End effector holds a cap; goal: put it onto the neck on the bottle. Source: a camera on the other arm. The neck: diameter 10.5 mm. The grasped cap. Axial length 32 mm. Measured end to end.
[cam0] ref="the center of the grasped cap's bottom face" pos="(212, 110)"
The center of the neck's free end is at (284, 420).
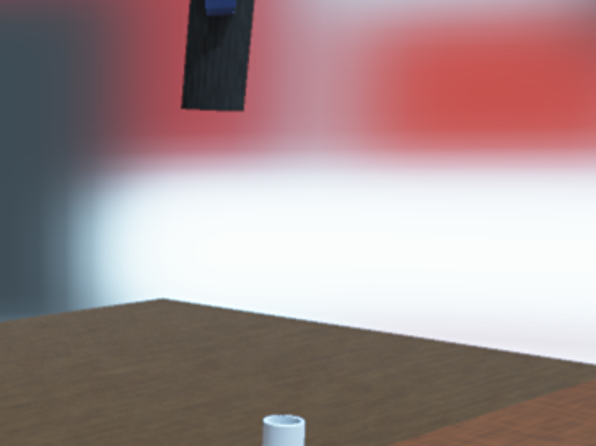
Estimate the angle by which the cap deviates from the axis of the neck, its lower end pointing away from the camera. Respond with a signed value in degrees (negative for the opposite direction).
2
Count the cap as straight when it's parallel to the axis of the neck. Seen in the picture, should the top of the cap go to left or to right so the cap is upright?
left
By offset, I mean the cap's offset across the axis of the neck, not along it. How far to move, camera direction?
7.2 mm toward the camera.
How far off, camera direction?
7.2 mm too far from the camera.
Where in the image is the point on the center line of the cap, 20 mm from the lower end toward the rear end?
(219, 26)
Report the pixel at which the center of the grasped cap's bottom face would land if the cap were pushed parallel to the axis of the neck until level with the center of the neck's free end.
(203, 410)
